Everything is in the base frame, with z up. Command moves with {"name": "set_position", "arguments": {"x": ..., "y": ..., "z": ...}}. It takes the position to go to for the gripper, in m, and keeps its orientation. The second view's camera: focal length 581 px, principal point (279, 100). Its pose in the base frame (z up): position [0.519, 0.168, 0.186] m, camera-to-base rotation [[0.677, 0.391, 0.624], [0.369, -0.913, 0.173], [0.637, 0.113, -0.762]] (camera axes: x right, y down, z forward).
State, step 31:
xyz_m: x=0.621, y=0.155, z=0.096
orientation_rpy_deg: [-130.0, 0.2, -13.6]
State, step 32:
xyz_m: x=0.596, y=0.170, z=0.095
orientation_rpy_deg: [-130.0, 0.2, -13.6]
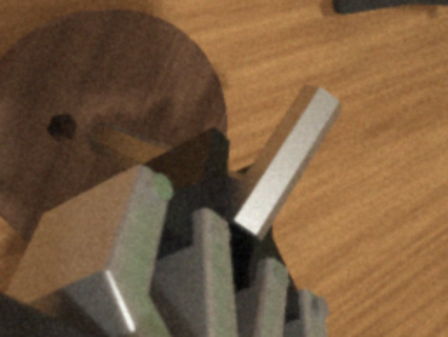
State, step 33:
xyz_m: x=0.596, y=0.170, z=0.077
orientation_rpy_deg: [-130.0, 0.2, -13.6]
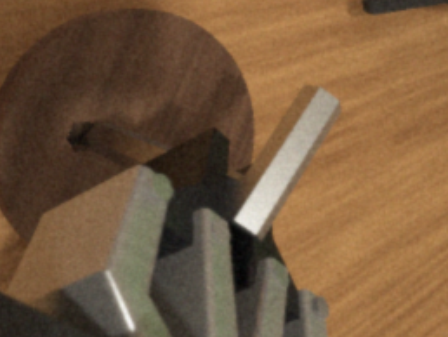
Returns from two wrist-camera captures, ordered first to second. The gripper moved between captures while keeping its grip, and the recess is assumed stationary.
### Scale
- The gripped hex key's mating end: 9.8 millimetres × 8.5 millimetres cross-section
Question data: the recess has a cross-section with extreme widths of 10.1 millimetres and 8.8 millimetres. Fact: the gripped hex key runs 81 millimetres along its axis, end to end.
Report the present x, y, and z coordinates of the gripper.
x=0.596, y=0.170, z=0.077

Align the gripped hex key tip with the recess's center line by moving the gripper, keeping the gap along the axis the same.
{"name": "set_position", "arguments": {"x": 0.594, "y": 0.168, "z": 0.077}}

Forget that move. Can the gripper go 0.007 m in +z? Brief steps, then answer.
Now at x=0.596, y=0.170, z=0.077
Move by x=0.000, y=0.000, z=0.007
x: 0.596 + 0.000 = 0.596
y: 0.170 + 0.000 = 0.170
z: 0.077 + 0.007 = 0.084
So: {"name": "set_position", "arguments": {"x": 0.596, "y": 0.170, "z": 0.084}}
